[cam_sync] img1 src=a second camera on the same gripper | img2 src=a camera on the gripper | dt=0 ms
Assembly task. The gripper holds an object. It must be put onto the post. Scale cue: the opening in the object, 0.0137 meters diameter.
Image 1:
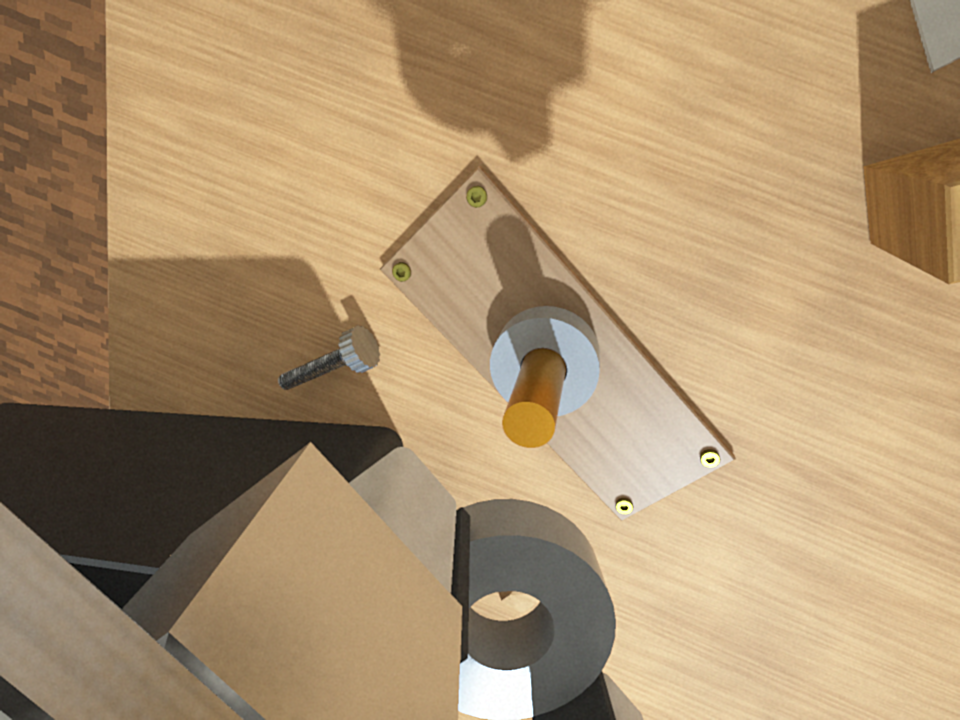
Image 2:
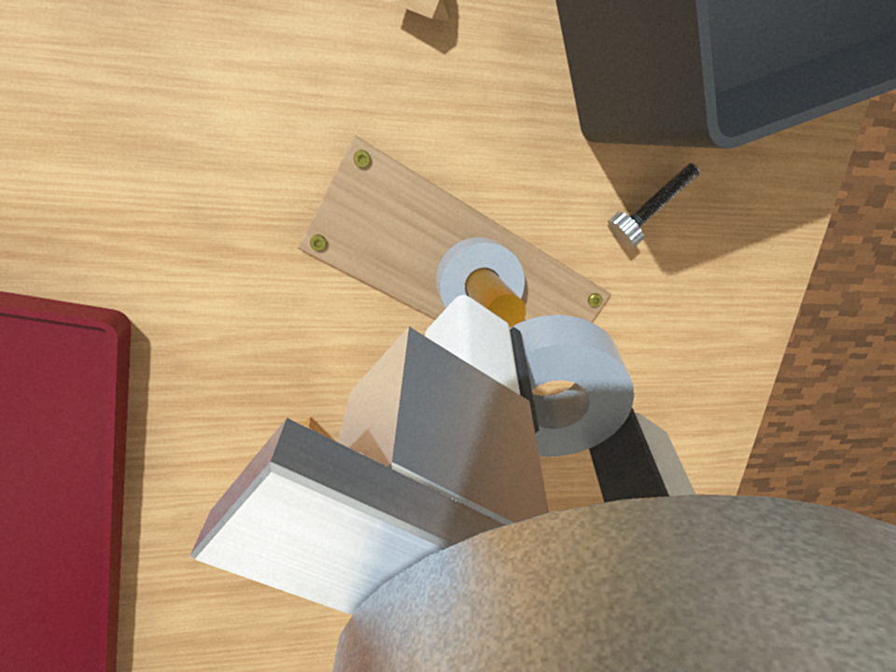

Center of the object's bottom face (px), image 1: (503, 584)
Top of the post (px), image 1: (528, 425)
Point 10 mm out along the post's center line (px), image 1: (521, 449)
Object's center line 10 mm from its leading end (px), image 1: (507, 629)
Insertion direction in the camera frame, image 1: [0.21, -0.41, 0.89]
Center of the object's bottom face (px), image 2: (548, 373)
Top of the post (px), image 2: (506, 313)
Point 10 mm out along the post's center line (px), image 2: (515, 325)
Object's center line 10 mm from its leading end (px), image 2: (556, 404)
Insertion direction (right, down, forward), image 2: [-0.18, -0.37, 0.91]
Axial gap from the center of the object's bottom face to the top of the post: 45.2 mm
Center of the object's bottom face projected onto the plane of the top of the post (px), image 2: (496, 308)
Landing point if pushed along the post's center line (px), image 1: (538, 436)
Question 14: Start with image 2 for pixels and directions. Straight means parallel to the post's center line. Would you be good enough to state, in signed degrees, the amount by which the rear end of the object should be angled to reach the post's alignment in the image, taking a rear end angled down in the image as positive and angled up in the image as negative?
-13°
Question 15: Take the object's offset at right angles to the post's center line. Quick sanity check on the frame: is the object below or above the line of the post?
Above
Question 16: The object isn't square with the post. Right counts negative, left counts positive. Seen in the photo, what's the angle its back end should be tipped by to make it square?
-10°
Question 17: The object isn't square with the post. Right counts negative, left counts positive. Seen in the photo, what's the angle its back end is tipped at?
10°
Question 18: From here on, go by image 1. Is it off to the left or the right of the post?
right
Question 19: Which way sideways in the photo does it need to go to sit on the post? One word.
left
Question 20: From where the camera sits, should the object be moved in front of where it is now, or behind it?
in front
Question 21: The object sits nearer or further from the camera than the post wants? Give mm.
Further, 2.2 mm.
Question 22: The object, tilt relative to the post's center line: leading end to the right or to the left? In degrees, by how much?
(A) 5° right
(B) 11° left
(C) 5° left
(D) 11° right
B
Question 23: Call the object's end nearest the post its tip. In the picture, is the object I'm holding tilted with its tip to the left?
Yes
